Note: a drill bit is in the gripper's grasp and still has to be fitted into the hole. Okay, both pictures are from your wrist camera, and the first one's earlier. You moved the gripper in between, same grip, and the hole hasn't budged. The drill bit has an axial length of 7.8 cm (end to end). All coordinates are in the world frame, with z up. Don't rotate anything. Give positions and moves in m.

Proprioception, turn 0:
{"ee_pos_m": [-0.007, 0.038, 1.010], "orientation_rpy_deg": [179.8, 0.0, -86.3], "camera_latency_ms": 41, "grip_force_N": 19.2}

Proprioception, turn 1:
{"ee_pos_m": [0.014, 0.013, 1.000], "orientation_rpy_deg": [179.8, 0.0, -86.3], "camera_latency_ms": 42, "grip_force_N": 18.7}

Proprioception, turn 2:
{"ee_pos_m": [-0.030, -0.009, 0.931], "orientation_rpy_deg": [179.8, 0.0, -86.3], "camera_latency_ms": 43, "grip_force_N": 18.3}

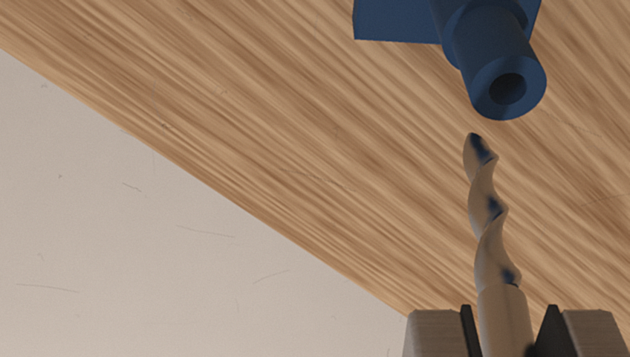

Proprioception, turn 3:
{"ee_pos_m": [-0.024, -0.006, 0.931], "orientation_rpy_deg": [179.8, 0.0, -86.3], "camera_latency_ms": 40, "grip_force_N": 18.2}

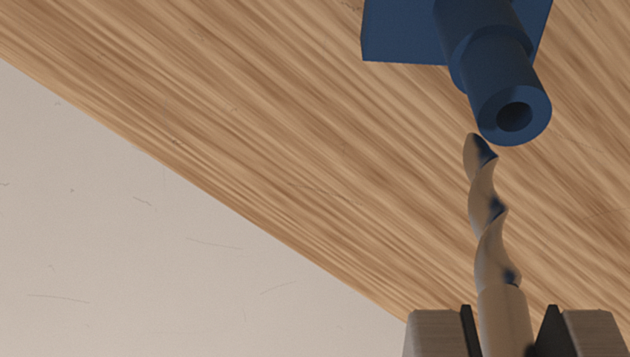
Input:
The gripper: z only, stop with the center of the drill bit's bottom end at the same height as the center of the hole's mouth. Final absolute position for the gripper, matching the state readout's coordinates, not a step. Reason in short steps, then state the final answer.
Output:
Now at [-0.024, -0.006, 0.931]
Move by [0.000, 0.000, -0.003]
x: -0.024 + 0.000 = -0.024
y: -0.006 + 0.000 = -0.006
z: 0.931 - 0.003 = 0.928
=> [-0.024, -0.006, 0.928]
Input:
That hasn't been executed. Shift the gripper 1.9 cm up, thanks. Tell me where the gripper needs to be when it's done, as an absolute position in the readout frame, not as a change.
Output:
[-0.024, -0.006, 0.950]
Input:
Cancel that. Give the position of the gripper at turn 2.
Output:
[-0.030, -0.009, 0.931]
